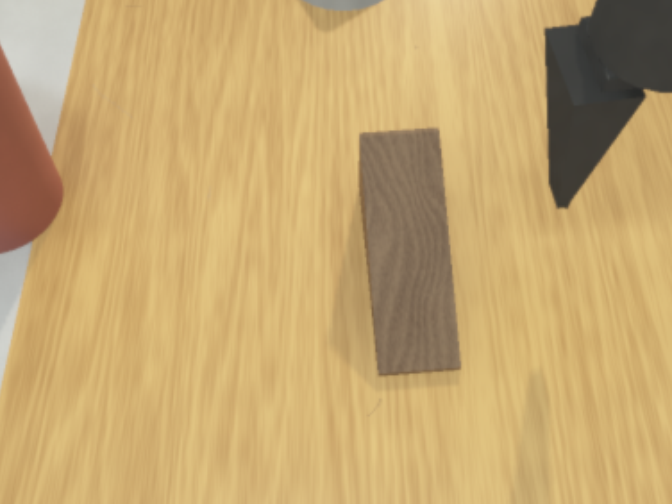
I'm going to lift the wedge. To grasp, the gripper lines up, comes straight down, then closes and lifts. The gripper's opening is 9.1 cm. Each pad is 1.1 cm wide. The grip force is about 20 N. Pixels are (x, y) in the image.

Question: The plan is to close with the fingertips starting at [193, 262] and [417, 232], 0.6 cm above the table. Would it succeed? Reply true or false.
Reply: false
